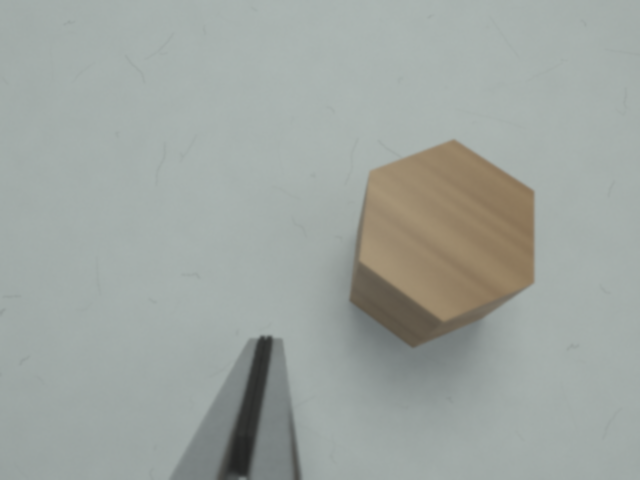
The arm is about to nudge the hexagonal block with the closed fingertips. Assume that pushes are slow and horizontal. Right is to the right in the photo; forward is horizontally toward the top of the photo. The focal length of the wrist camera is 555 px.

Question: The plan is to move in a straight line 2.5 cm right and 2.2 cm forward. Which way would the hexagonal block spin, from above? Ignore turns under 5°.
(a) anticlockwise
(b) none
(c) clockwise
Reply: c

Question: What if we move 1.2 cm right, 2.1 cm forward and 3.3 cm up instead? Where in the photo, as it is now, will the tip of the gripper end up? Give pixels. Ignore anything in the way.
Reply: (326, 193)

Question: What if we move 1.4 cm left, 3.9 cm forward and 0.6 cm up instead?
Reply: (205, 166)
